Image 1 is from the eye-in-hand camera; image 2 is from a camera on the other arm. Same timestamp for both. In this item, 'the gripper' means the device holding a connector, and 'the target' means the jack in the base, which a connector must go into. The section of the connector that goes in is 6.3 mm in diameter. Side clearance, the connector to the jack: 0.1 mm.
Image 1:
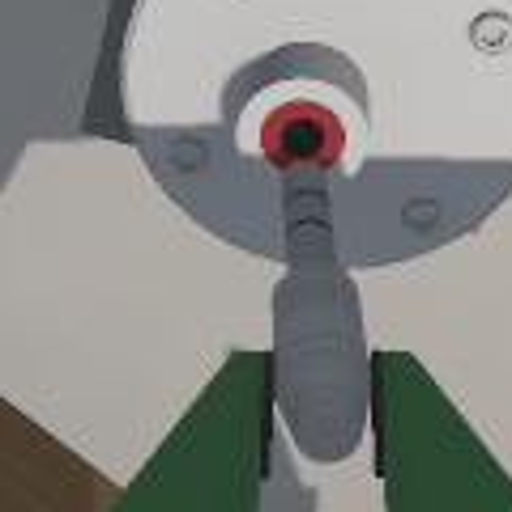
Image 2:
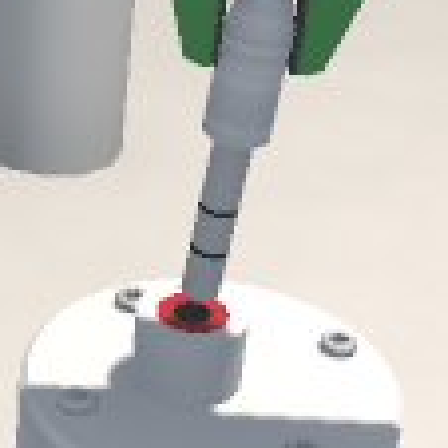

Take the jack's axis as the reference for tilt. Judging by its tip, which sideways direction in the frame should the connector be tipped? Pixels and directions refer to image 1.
Right

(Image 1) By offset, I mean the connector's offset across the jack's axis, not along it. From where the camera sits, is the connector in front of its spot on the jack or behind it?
behind

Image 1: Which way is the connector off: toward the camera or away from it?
Away from the camera, 3 mm.
